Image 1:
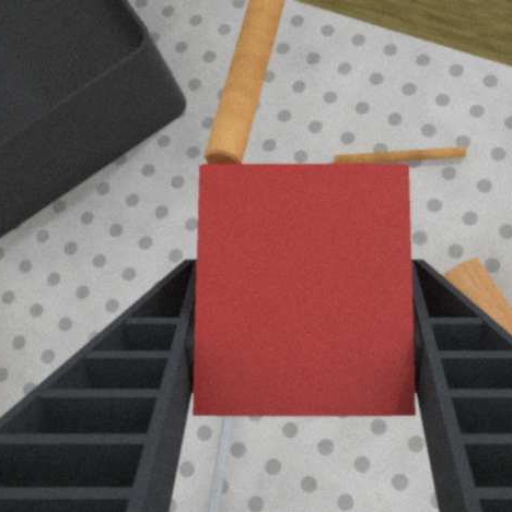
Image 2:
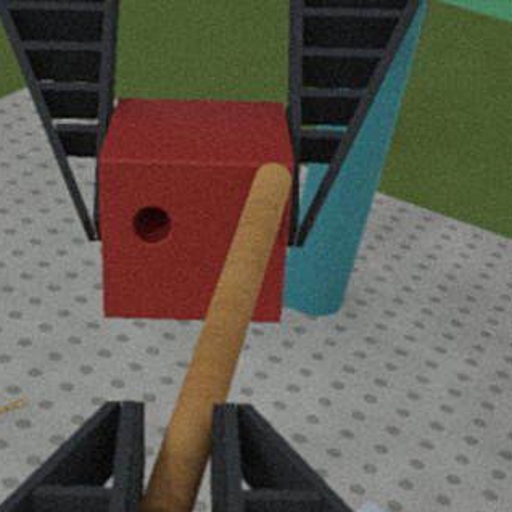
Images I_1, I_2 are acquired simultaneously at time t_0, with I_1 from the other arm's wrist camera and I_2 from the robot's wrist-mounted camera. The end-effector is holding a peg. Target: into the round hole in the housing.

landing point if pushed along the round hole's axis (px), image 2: [273, 176]
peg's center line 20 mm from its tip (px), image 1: [250, 59]
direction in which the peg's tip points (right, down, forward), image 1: [-0.19, 0.92, -0.34]
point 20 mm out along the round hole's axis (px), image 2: [144, 275]
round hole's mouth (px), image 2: [152, 226]
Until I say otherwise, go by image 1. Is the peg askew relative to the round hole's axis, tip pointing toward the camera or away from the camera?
toward
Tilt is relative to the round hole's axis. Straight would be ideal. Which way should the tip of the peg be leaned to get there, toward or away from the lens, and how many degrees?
Away from the lens, 11°
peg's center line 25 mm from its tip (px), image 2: [245, 267]
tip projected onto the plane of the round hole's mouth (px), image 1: [221, 168]
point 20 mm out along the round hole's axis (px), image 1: [345, 75]
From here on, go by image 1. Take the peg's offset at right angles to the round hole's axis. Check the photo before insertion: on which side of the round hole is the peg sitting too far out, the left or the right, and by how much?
The left, 19.7 mm
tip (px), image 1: [222, 162]
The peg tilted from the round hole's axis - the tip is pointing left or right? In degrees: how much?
left, 11 deg
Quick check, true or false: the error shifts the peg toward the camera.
True
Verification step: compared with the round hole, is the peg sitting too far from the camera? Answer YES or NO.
NO
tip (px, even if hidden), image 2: [274, 178]
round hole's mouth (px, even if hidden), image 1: [346, 188]
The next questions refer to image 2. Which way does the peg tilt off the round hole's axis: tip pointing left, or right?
right
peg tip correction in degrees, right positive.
-11
